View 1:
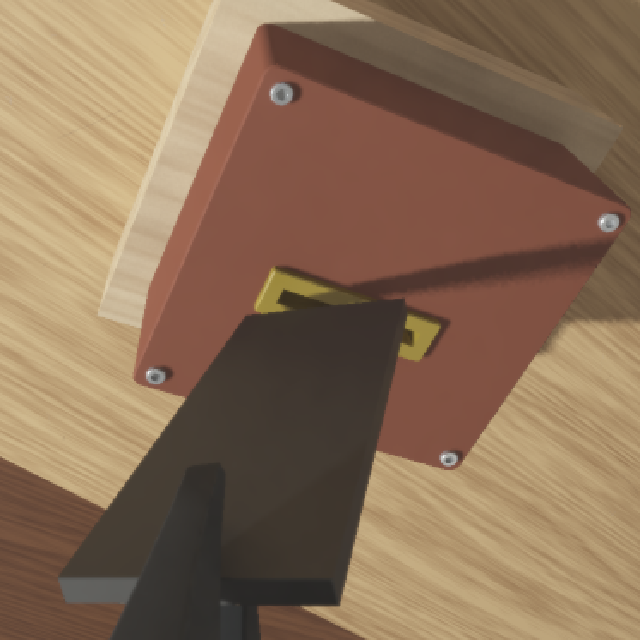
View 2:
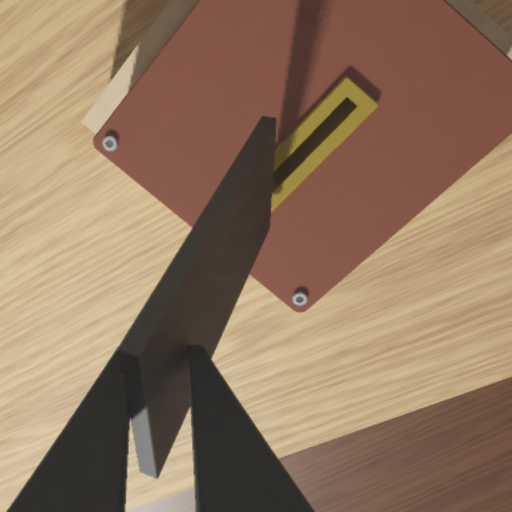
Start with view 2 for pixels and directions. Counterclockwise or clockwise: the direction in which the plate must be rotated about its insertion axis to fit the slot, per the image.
clockwise
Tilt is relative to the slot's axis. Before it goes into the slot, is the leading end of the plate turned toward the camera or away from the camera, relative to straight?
toward
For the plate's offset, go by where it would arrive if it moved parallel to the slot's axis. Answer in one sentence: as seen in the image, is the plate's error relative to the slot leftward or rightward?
Its error is leftward.
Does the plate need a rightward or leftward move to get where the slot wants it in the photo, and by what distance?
Rightward, 12 mm
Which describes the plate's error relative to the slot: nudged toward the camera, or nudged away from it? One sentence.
It's nudged away from the camera.
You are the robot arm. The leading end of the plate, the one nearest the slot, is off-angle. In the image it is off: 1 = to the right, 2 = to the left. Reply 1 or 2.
1
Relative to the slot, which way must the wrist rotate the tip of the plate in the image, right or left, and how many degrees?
Left, 17 degrees
